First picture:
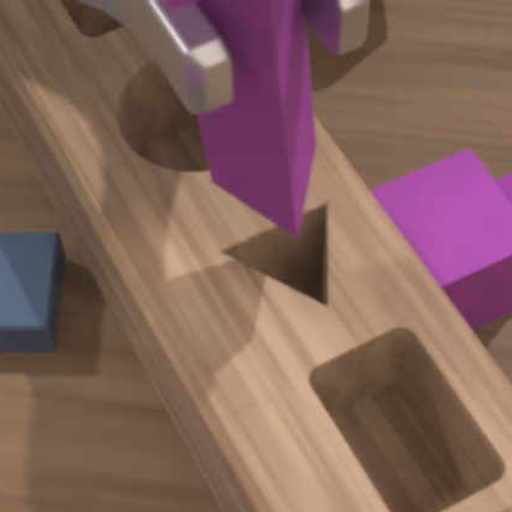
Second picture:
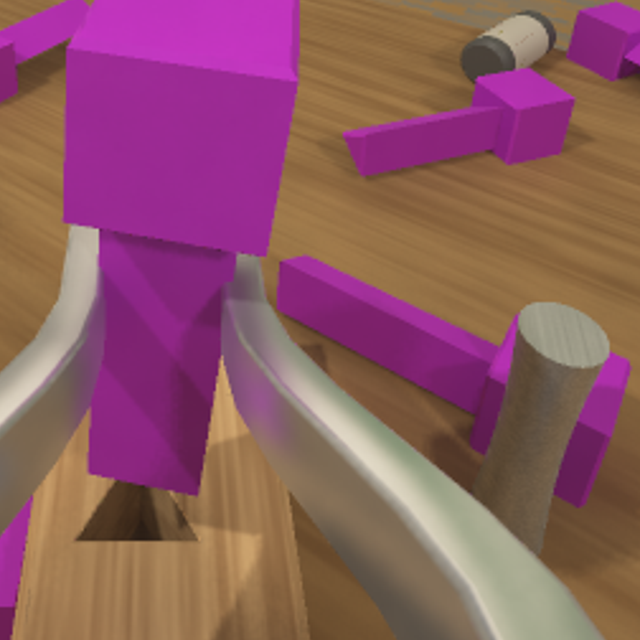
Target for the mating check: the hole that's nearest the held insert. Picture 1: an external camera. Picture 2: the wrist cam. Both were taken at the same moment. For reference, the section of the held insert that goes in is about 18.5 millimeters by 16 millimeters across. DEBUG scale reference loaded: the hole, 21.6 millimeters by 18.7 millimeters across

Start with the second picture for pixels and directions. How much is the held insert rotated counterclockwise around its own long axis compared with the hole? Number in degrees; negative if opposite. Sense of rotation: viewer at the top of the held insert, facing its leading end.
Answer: -9
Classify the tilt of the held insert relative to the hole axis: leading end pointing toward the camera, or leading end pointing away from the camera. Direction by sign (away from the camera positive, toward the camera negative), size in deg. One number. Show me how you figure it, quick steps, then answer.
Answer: Leading end at [147, 459]
50 mm back along its center line: [171, 233]
If it were straight, that would be at [144, 228]
The difference has a component of 5.2 px toward the camera
At about 4.76 px/mm, that's 5.2 / 4.76 = 1.1 mm
Its top leans asin(1.1 / 50) = 1° that way, so its leading end points away from the camera
So: 1
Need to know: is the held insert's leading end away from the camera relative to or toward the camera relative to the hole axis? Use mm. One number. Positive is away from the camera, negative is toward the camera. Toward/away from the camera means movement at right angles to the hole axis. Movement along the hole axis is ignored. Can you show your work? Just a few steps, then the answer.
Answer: The second picture: leading end at [147, 459], hole at [138, 505]
The first picture: leading end at [275, 192], hole at [291, 252]
Let g be the gap along the axis, d the offset away from the second picture's camera, and s the offset to the right in the second picture
s ≈ 1.7 mm
In the second picture it looks 6.6 mm out along the axis: 0.54 g + 0.84 d - 0.01 s = 6.6
In the first picture it looks 9.7 mm out along the axis: 0.55 g - 0.71 d - 0.44 s = 9.7
Solving: g = 15.9 mm, d = -2.4 mm
So: -2.4
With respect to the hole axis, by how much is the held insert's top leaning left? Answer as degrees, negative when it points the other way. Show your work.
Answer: Leading end at [147, 459]
50 mm back along its center line: [171, 233]
If it were straight, that would be at [144, 228]
The difference has a component of 26.7 px right
At about 7.11 px/mm, that's 26.7 / 7.11 = 3.8 mm
Its top leans asin(3.8 / 50) = 4° that way, so its leading end points left
So: -4
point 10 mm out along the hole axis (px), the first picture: [291, 219]
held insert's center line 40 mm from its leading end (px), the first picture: [252, 24]
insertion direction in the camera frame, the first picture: [0.02, 0.52, 0.85]
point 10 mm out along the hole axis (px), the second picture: [137, 469]
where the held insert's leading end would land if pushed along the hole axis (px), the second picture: [148, 518]
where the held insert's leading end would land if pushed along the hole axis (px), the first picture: [275, 246]
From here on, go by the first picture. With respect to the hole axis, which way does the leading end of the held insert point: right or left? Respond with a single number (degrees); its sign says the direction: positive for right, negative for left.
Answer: 4
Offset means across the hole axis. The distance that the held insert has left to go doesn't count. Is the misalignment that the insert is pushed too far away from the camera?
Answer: Yes
